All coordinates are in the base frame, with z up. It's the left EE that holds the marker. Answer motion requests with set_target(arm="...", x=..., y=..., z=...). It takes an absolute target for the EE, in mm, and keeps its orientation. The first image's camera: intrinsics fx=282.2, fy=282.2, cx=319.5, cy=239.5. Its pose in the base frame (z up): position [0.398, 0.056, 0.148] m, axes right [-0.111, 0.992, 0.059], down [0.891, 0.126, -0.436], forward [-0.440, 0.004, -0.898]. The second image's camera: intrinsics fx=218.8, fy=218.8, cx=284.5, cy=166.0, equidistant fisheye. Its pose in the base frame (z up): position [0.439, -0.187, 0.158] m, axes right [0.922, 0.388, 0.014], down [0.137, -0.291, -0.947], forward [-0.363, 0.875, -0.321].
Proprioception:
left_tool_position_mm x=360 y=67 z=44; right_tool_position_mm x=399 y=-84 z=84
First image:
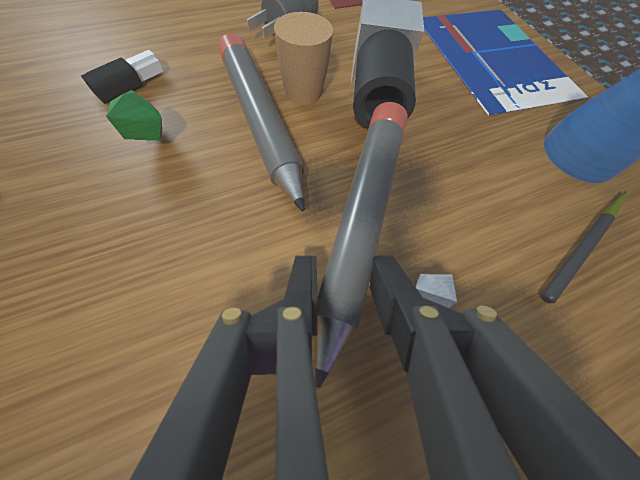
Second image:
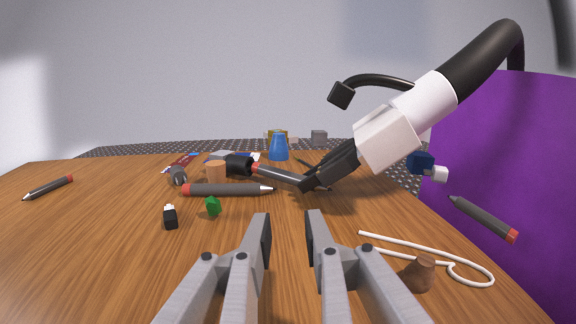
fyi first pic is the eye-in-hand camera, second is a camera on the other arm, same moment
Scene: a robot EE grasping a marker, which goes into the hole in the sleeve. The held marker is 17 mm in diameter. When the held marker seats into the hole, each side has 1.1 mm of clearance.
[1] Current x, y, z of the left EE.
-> x=360 y=67 z=44

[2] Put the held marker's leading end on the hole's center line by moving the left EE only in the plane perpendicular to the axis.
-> set_target(arm="left", x=360, y=63, z=45)
